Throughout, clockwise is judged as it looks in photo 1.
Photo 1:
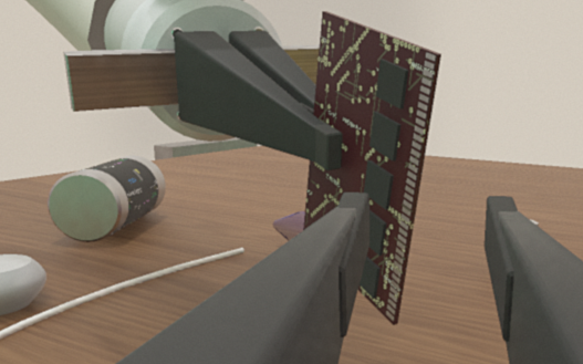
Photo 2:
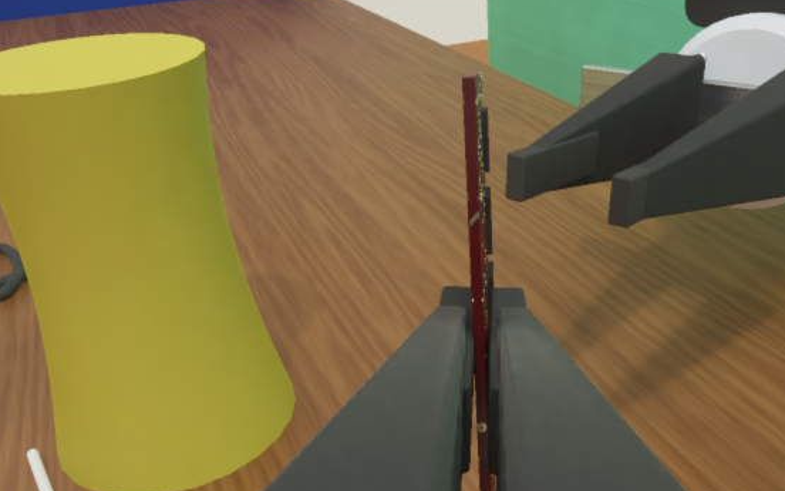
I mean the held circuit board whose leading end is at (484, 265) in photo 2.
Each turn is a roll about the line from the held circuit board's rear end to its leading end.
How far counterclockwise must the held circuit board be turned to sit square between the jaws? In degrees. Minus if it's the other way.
3
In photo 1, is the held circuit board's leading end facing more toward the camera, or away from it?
Toward
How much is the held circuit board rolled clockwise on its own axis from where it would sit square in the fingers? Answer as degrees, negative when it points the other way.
3
